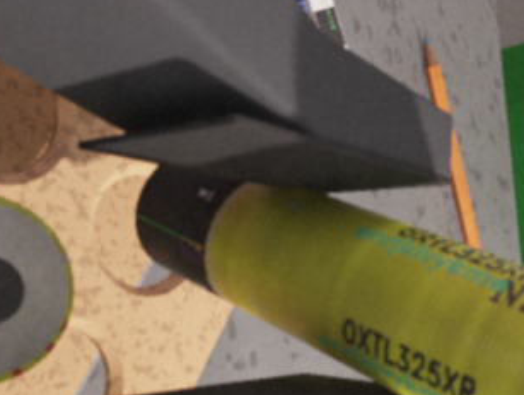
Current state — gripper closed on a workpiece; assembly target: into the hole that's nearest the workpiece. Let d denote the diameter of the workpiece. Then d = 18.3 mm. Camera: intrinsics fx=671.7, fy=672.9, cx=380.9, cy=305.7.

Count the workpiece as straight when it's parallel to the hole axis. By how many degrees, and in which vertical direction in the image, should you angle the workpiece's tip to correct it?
17° down

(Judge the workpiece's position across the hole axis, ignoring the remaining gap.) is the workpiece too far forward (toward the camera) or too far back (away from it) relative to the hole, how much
too far forward, 4.7 mm

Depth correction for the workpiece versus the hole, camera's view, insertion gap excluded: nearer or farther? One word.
farther

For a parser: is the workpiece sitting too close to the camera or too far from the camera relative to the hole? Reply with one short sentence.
It is too close to the camera.

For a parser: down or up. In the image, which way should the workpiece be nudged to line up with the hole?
down

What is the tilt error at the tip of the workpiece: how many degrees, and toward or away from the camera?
3° away from the camera

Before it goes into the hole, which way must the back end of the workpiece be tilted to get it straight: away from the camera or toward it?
The back end must be tilted 3° away from the camera.
